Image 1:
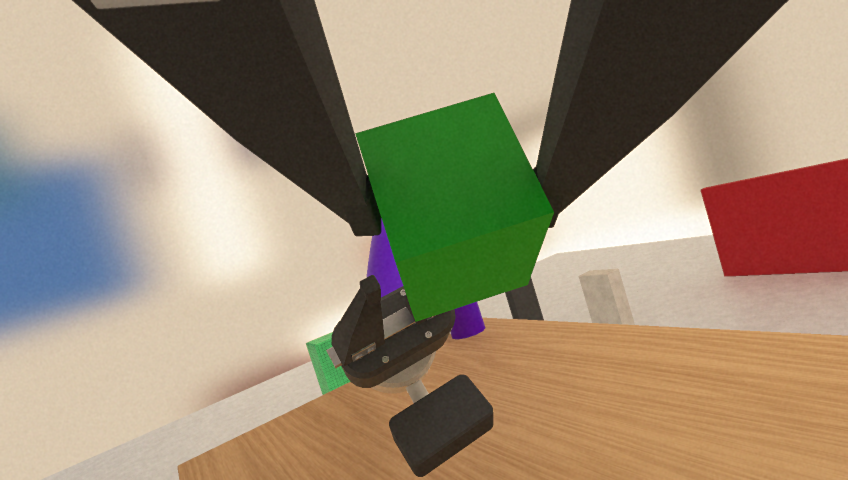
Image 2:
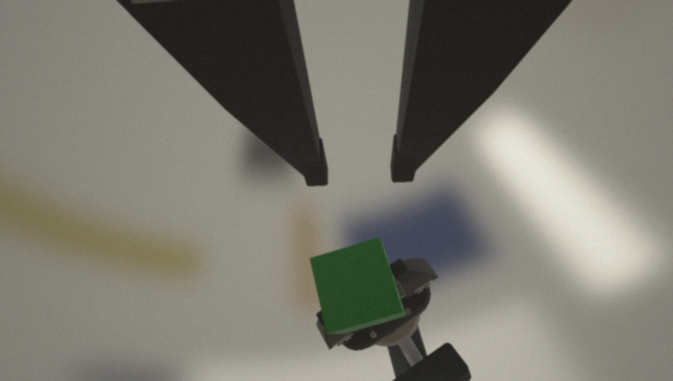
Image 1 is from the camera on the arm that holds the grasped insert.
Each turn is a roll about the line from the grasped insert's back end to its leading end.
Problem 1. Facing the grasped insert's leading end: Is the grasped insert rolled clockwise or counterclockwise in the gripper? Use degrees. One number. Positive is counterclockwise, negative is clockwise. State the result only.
-16.7
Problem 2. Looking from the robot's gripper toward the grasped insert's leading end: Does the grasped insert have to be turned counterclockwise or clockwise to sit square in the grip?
clockwise
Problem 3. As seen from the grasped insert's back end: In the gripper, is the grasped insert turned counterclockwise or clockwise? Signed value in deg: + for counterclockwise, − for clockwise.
16.7
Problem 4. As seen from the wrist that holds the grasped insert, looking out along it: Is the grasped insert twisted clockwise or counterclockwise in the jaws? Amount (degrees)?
16.7° counterclockwise
